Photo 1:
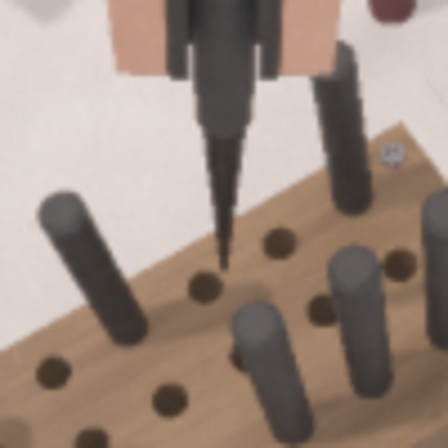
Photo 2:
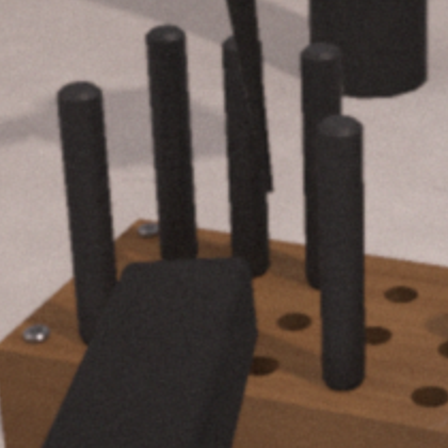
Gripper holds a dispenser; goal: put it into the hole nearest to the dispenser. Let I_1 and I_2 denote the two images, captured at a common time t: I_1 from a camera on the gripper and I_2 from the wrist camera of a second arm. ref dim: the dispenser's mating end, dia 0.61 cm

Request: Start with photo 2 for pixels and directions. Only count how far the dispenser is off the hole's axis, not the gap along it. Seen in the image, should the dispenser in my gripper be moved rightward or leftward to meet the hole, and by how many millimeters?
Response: Rightward, 3.5 mm
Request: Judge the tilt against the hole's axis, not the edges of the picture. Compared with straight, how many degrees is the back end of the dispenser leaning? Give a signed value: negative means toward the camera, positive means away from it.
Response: +6°
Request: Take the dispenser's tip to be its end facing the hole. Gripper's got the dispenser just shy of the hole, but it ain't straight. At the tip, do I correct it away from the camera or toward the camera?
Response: Away
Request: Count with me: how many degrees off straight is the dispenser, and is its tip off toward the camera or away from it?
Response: 6 degrees, toward the camera.
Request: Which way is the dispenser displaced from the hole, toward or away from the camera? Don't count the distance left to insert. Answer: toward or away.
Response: toward
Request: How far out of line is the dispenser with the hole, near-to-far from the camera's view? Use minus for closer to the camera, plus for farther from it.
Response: -2.6 mm
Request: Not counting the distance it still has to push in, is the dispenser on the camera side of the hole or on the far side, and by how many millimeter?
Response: On the camera side, 2.6 mm.
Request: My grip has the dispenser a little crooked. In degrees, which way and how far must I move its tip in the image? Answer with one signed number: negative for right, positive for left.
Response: 6°
